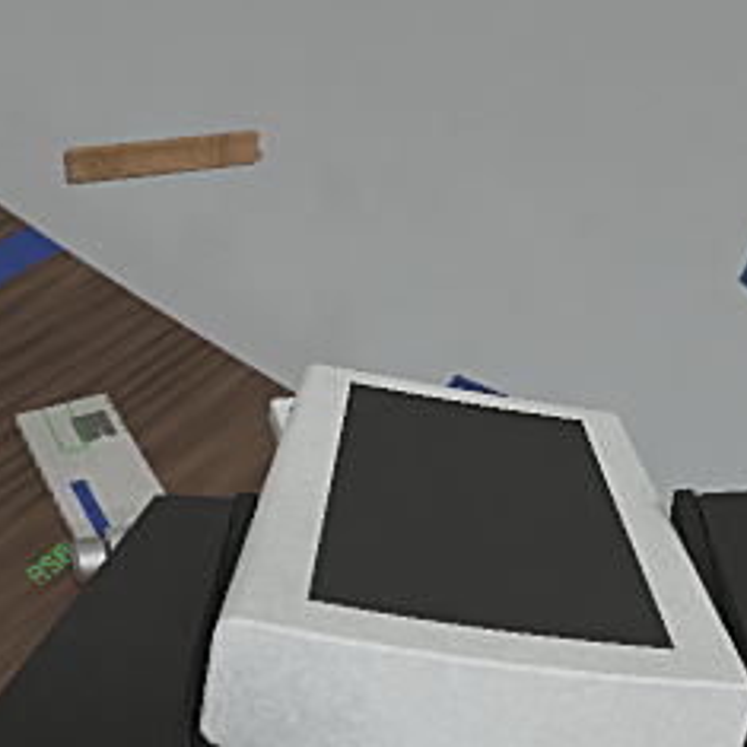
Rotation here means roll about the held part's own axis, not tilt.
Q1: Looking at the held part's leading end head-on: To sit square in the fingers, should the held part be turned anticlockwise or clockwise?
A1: clockwise

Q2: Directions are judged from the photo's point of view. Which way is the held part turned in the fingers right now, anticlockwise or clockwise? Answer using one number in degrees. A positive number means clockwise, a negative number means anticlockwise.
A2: 11
